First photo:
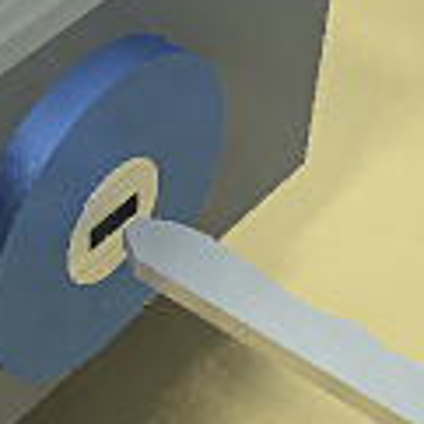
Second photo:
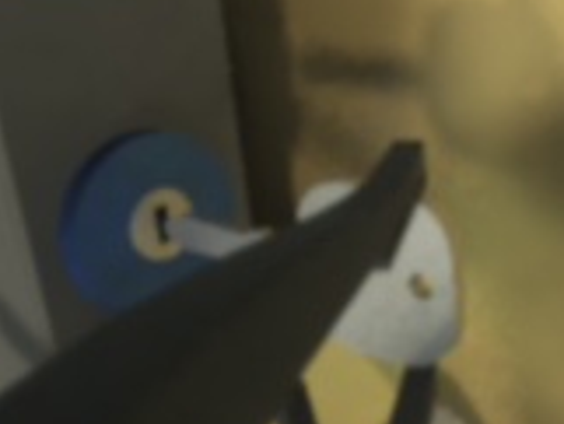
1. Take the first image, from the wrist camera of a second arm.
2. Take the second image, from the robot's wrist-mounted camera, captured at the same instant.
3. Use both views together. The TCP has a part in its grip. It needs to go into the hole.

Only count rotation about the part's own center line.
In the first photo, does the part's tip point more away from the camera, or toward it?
Away
